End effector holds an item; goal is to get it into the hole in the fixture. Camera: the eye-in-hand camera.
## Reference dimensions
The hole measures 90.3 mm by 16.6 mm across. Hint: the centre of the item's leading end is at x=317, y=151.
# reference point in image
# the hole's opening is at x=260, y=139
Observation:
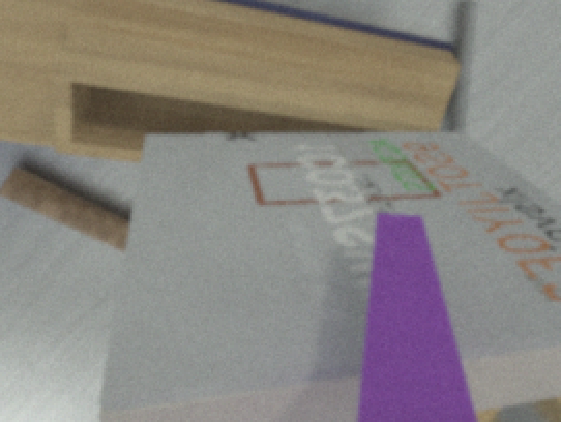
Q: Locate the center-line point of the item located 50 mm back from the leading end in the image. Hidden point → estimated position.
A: x=366, y=235

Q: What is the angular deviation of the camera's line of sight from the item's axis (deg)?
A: 23°

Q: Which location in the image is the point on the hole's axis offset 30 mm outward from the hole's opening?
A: x=265, y=203

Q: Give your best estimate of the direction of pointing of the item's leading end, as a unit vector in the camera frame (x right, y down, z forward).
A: [-0.31, -0.43, 0.85]

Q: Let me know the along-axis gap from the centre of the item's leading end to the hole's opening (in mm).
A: 3.9 mm

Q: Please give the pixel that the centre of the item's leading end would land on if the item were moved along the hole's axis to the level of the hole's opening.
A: x=315, y=144

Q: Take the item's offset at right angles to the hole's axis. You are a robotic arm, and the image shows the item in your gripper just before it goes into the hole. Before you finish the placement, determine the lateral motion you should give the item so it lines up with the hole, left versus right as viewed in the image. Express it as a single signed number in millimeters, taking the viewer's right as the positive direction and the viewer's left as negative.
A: -14.5 mm

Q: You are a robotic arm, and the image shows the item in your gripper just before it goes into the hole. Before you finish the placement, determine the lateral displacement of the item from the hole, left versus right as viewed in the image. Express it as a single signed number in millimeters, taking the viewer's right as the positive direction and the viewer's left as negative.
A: +14.5 mm

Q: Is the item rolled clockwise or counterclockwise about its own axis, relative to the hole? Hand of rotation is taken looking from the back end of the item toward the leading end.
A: Counterclockwise

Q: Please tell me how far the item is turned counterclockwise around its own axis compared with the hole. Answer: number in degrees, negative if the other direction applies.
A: 8

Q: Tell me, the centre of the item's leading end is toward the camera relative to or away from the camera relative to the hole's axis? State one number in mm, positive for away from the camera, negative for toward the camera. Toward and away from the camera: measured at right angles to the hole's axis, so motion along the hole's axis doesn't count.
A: 3.6

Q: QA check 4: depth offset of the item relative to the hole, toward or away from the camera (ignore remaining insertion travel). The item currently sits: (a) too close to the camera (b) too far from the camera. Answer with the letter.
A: b

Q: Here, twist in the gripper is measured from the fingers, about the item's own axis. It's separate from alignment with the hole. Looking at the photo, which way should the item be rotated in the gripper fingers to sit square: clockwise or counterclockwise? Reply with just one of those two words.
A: counterclockwise

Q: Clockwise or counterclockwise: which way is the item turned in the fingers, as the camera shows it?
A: clockwise

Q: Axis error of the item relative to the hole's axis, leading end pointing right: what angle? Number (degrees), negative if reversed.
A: -6

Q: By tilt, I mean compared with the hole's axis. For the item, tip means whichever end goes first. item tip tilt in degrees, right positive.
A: -6

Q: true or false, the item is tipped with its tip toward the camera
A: false

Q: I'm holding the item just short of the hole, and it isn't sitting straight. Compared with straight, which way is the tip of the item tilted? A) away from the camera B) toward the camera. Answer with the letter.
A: A

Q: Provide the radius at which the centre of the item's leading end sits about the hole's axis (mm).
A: 14.9 mm
